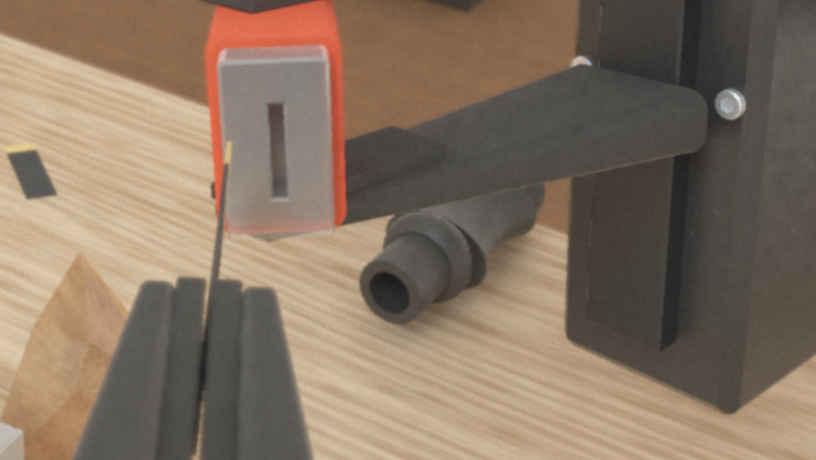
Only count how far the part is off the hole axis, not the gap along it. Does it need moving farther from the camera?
No.

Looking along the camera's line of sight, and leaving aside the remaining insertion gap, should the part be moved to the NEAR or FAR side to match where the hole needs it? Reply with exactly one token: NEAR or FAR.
NEAR

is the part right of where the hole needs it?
no

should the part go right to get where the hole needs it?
yes

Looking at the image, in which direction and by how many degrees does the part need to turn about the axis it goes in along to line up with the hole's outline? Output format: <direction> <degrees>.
counterclockwise 8

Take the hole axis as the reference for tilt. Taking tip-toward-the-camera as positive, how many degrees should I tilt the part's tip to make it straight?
-12 degrees

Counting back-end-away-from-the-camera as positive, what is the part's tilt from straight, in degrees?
12 degrees
